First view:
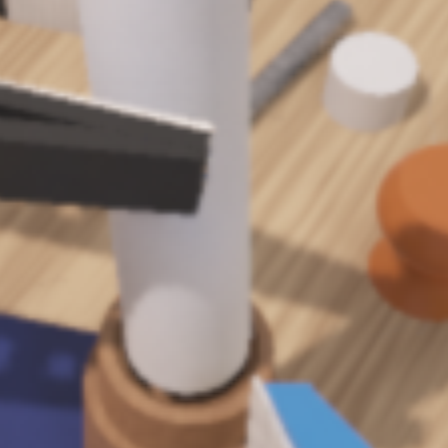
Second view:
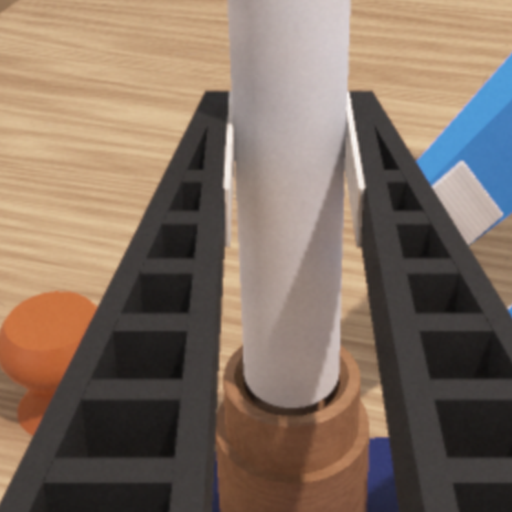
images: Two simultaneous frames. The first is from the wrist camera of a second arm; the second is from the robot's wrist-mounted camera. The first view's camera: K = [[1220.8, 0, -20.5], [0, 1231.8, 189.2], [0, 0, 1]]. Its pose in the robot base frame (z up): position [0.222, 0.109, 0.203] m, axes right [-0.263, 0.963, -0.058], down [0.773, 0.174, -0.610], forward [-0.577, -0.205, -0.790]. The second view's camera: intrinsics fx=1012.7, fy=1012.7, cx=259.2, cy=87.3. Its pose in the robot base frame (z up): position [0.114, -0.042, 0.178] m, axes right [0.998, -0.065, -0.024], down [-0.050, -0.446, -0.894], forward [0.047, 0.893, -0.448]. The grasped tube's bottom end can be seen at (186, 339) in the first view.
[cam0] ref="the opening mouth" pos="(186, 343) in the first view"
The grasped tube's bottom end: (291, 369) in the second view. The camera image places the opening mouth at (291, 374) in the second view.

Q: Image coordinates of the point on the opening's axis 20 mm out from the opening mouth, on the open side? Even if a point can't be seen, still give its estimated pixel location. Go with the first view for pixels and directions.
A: (197, 267)
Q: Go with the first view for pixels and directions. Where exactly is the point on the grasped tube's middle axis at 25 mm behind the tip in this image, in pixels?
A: (179, 236)
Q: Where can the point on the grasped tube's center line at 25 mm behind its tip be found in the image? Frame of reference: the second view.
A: (290, 272)
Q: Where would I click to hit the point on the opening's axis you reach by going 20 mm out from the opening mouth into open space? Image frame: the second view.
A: (290, 289)
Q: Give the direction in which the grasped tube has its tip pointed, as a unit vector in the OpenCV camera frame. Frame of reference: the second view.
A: [0.02, 0.84, 0.55]
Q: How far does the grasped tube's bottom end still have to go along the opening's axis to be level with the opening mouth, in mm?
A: 1.2 mm
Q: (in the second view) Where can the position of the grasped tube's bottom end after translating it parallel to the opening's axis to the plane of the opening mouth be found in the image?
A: (291, 374)
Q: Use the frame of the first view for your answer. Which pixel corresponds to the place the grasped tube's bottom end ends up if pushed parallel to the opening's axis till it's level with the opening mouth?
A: (186, 343)
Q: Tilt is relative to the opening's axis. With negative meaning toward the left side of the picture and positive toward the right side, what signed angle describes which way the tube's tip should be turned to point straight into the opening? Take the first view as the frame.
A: -7°
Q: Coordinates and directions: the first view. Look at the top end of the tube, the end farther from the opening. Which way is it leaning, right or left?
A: Left
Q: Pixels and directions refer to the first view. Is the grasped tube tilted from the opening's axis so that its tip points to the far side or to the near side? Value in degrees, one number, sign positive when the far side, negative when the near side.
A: -1
